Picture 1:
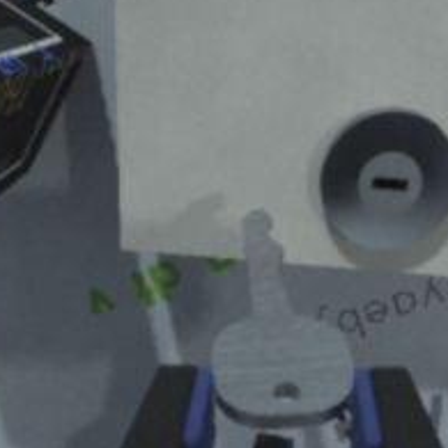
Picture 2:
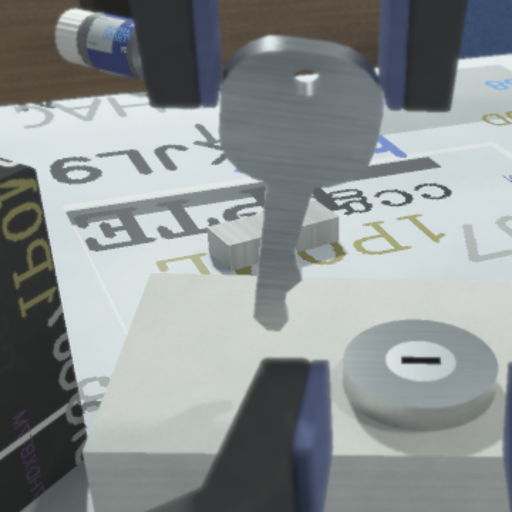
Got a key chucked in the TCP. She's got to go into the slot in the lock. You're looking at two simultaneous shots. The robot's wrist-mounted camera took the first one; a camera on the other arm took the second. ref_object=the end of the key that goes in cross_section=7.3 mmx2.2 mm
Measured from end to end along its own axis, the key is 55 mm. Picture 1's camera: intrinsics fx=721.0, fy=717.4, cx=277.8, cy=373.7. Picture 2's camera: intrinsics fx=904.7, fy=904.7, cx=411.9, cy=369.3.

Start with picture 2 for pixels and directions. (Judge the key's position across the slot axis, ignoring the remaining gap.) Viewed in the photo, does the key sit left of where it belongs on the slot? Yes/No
Yes
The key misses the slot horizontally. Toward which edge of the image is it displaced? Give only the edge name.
left
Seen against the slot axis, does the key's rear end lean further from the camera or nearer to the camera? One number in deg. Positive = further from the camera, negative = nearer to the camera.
-15.7
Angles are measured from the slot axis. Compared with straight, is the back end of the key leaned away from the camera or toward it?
Toward the camera
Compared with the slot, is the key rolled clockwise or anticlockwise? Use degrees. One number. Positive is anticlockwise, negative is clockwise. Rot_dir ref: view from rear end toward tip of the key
4.4
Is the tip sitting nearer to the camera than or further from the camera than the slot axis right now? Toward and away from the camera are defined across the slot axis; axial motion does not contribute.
Nearer
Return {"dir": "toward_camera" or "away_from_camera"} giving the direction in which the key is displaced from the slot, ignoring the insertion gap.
{"dir": "toward_camera"}
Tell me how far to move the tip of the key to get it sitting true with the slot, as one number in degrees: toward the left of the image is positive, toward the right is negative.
-7.8°
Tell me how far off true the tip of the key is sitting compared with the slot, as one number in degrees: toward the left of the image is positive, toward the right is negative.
7.8°
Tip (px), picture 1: (259, 214)
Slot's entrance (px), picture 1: (390, 184)
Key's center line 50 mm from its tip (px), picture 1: (286, 397)
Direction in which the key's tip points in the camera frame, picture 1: [-0.10, -0.71, 0.69]
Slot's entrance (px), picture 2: (420, 360)
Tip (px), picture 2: (273, 326)
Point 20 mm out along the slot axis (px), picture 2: (428, 267)
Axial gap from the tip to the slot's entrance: 11 mm
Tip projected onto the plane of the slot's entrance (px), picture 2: (275, 375)
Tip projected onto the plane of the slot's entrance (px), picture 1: (260, 199)
